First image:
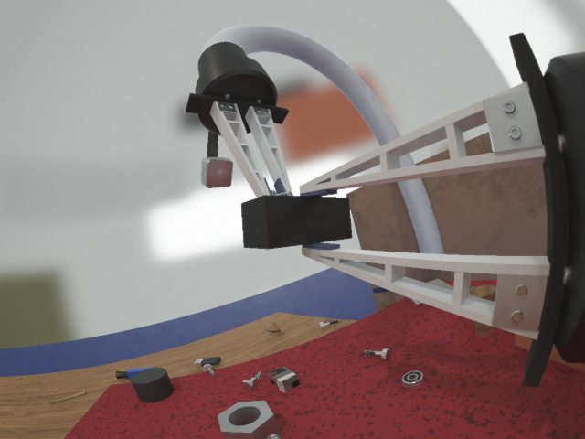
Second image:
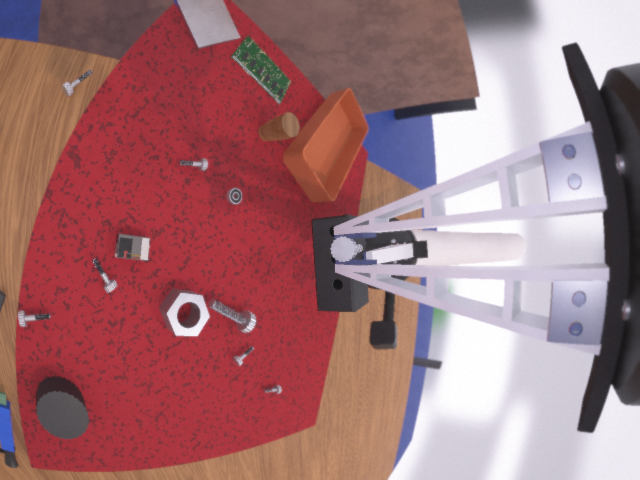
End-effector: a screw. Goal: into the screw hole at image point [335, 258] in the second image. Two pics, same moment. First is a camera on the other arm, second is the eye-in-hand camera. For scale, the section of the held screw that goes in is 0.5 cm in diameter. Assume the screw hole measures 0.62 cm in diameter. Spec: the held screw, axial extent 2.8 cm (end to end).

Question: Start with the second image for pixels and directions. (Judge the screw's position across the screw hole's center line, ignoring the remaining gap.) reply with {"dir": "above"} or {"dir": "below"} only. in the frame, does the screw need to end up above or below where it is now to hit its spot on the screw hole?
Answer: {"dir": "below"}
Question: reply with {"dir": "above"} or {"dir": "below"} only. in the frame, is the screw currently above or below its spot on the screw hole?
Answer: {"dir": "above"}
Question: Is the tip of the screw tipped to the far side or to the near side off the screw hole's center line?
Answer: Far side
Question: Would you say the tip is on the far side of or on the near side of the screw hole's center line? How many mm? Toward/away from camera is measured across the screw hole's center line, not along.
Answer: Near side, 16 mm
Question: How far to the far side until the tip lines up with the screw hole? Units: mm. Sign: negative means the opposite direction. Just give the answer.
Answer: 16
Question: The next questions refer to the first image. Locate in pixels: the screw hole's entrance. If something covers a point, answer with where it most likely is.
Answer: (288,218)
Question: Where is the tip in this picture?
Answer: (290,194)
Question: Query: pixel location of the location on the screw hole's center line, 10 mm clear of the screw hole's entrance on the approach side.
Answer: (280,219)
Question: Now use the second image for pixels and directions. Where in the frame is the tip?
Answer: (358,248)
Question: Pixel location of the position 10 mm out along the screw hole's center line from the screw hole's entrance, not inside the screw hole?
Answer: (328,259)
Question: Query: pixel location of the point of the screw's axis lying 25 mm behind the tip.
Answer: (344,249)
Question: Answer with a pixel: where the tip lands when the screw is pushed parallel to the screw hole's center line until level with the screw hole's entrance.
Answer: (360,248)
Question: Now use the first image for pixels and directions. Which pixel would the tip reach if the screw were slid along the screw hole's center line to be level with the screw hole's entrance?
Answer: (293,194)
